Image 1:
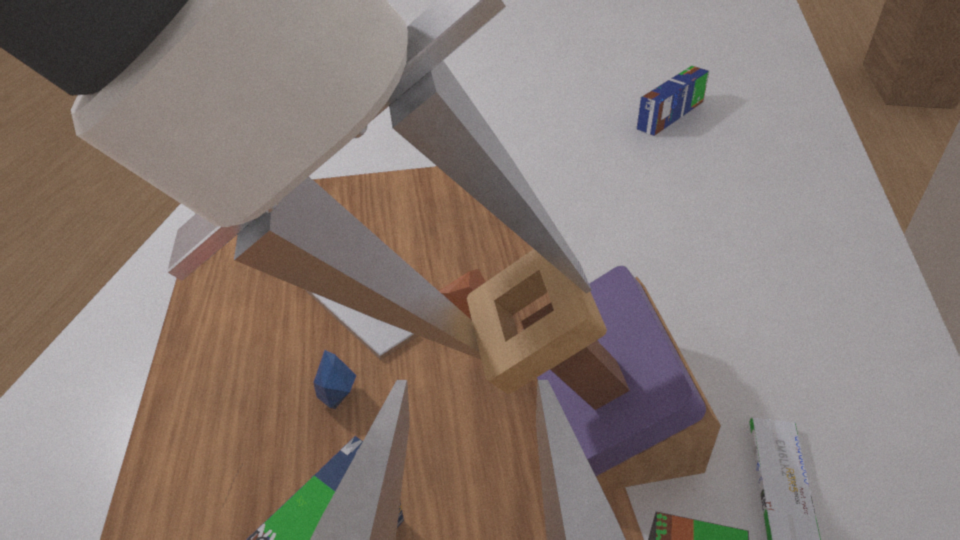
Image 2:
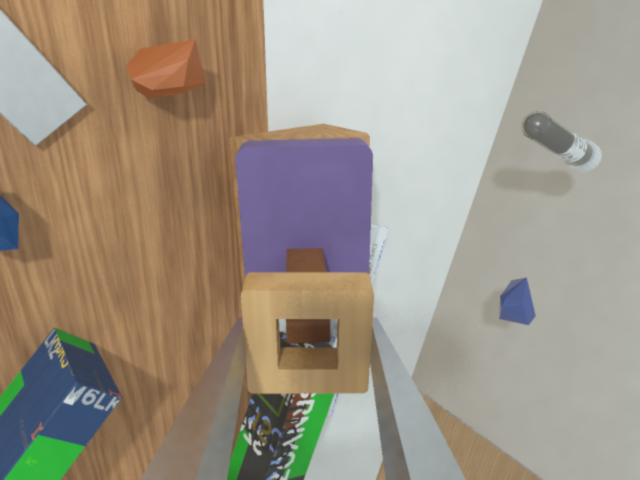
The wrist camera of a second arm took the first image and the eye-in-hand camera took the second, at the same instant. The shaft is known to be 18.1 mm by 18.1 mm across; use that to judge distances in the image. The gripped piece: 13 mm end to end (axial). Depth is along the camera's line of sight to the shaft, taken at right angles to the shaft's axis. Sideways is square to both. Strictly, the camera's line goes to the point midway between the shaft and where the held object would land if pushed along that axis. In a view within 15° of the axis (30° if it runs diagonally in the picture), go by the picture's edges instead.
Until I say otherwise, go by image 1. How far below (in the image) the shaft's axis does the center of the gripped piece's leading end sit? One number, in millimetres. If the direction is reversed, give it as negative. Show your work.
Leading end at (541, 320), shaft at (544, 325)
Gap along the axis ≈ 1.7 mm
Pushed straight on, it lands at (543, 323)
Its miss has a component of 0.8 px up in the image
Scale that way ≈ 2.46 px/mm
Offset = 0.8 / 2.46 = 0.3 mm
Answer: -0.3
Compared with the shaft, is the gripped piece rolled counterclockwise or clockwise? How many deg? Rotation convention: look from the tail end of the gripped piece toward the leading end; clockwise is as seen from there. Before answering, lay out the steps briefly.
Across its leading end, its midline runs from (495, 350) to (589, 289)
Matched to the shaft, that would run from (495, 351) to (589, 288)
So it's rolled about 1° clockwise
Answer: clockwise, 1°
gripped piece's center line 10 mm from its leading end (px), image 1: (527, 309)
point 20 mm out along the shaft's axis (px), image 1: (517, 299)
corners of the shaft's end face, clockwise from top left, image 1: (521, 321), (557, 298), (569, 329), (531, 352)
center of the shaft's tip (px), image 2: (308, 324)
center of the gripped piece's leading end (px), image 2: (308, 323)
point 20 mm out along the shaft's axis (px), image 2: (310, 354)
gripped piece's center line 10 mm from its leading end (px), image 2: (307, 339)
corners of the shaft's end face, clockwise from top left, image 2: (285, 305), (330, 303), (330, 341), (286, 343)
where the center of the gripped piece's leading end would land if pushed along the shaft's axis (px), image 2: (308, 321)
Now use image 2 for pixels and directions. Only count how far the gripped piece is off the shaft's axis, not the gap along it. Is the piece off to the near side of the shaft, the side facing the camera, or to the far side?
near
